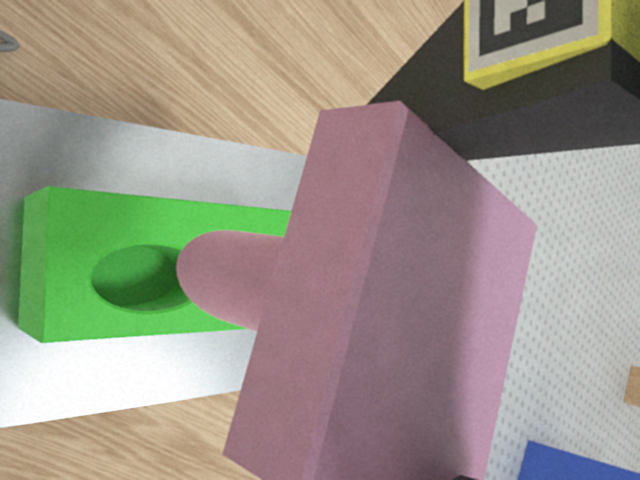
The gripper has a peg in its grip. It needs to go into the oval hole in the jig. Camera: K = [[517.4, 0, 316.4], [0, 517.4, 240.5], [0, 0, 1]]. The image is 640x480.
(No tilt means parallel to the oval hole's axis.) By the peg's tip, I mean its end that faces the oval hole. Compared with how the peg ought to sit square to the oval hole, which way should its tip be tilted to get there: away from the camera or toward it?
Away from the camera
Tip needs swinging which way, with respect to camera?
Away from the camera.
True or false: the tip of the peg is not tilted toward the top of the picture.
False
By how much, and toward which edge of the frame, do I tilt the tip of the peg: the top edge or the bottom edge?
5° toward the bottom edge
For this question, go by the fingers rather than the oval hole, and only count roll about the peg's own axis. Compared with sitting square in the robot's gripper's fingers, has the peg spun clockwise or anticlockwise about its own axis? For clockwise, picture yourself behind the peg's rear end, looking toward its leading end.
Clockwise
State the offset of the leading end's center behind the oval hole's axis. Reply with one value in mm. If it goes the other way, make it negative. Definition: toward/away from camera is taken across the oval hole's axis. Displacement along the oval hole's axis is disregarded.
-2
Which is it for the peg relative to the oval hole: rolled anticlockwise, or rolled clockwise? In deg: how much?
Clockwise, 14°
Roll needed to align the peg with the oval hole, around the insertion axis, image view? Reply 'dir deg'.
ccw 14
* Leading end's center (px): (244, 279)
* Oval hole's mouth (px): (153, 277)
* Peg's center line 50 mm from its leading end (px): (427, 320)
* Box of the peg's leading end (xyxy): [176, 230, 299, 325]
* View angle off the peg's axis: 39°
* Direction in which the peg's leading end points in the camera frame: [-0.72, -0.09, 0.69]
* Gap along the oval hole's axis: 63 mm
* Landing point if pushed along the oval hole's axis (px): (146, 271)
